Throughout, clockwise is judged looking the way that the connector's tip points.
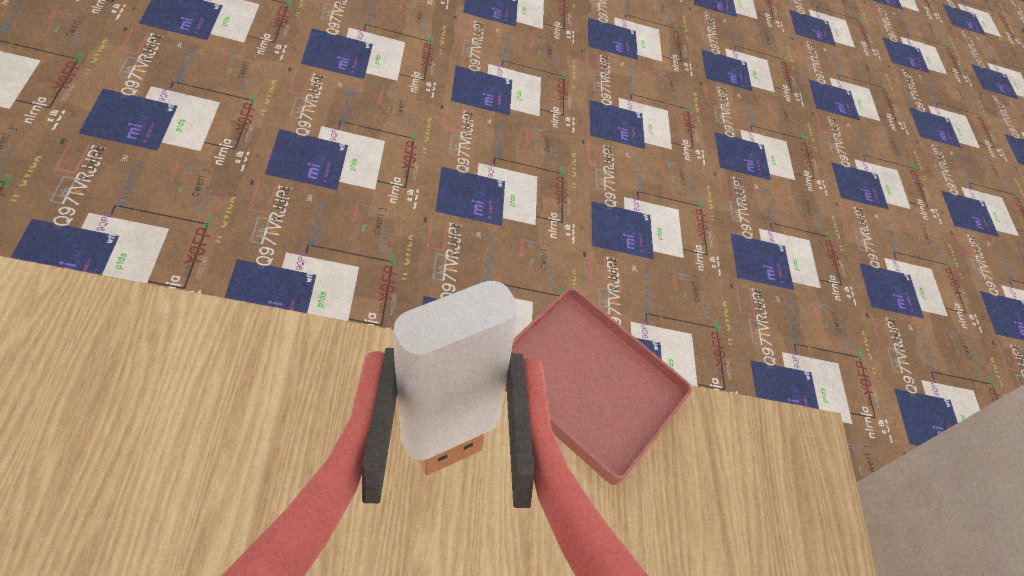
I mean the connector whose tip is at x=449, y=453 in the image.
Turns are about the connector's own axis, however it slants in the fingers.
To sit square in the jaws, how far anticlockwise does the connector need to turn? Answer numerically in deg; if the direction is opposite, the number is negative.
-28
